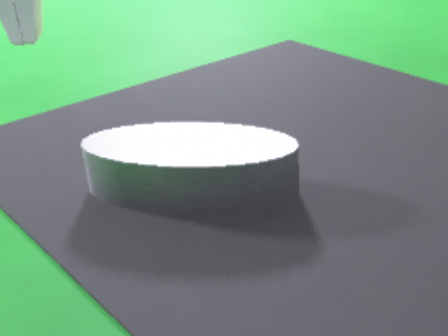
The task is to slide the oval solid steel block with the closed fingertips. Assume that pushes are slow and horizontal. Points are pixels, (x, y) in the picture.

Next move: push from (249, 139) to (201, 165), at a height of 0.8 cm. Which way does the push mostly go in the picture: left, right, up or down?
left

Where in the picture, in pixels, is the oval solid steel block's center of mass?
(190, 166)

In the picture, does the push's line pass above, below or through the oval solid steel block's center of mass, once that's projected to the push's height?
Through it

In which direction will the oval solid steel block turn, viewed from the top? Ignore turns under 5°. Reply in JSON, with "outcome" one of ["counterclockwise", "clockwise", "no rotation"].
{"outcome": "no rotation"}
